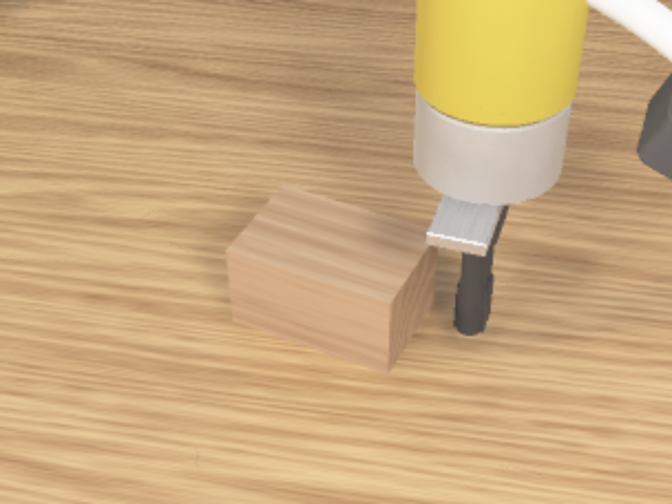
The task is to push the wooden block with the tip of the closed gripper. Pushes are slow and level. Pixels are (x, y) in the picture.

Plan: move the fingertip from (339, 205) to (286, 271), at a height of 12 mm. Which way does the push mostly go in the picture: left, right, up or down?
down

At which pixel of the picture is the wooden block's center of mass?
(333, 276)

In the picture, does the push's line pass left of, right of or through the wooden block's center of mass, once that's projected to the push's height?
Left of it

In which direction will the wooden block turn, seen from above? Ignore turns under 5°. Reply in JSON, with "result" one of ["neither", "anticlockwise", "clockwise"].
{"result": "anticlockwise"}
